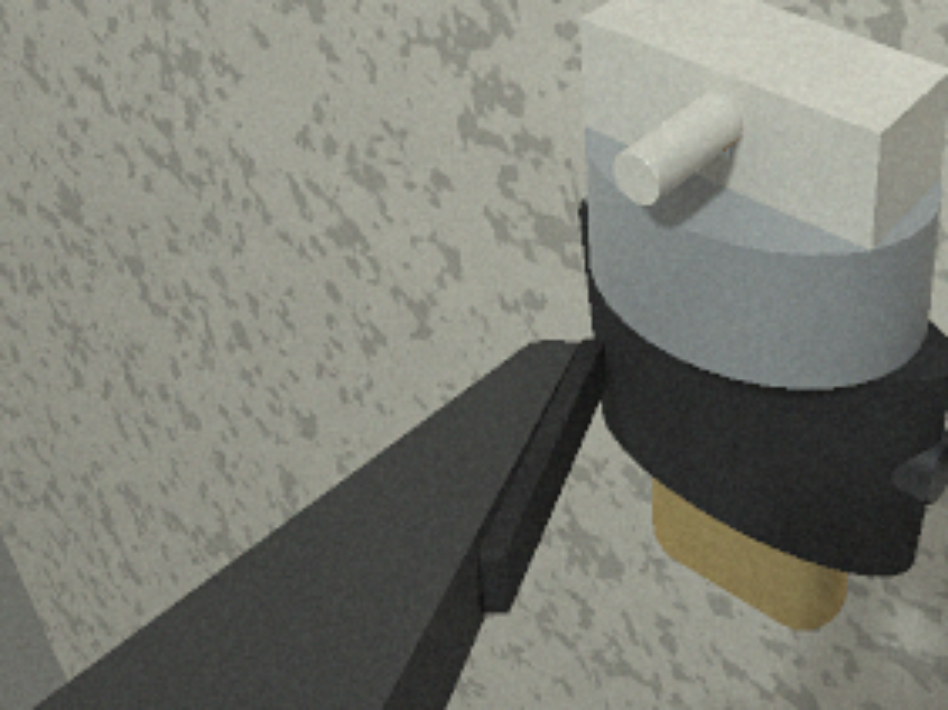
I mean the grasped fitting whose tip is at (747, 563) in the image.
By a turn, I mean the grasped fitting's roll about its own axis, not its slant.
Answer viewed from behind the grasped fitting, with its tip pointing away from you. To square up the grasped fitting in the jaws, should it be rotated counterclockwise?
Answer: yes
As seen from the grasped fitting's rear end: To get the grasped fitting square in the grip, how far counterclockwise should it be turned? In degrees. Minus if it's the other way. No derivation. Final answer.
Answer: 29.2
